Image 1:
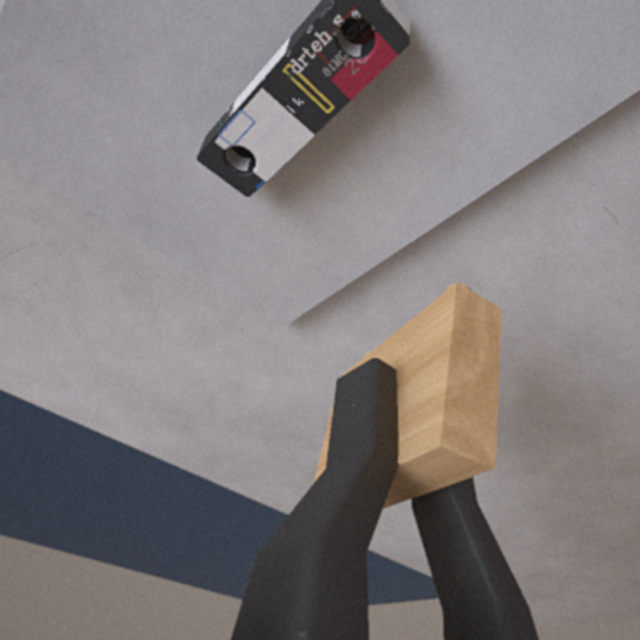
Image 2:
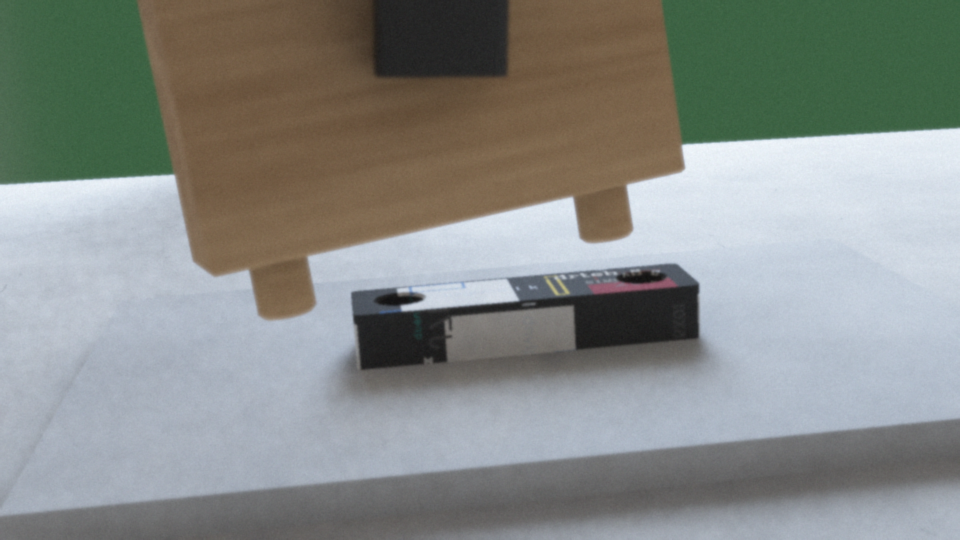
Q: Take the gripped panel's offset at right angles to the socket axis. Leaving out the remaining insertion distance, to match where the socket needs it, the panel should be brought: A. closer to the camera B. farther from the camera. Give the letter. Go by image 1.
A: A
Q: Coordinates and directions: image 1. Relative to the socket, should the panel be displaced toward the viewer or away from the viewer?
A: Toward the viewer
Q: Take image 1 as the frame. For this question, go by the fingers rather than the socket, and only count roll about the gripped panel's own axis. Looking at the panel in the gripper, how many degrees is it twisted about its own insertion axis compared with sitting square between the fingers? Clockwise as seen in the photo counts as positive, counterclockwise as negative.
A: -14°
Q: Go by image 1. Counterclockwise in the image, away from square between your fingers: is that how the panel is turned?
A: Yes
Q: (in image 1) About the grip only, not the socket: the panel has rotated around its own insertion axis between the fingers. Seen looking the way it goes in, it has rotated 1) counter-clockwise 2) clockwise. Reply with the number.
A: 1
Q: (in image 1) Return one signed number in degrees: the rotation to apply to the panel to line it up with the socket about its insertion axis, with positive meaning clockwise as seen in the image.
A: 14
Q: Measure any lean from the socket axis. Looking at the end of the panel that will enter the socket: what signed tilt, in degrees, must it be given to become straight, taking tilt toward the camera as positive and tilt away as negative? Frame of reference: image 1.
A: -2°
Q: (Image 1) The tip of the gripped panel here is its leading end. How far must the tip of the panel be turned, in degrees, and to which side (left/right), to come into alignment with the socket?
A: 7 degrees, left
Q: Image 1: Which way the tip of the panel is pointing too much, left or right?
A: It points too much to the right.
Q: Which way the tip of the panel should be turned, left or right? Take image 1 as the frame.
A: It should be turned to the left.
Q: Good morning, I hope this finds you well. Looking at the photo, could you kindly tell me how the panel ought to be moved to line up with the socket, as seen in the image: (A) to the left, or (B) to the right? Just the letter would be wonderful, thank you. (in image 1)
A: A
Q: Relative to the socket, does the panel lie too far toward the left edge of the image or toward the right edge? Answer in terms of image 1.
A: It lies too far toward the right edge.
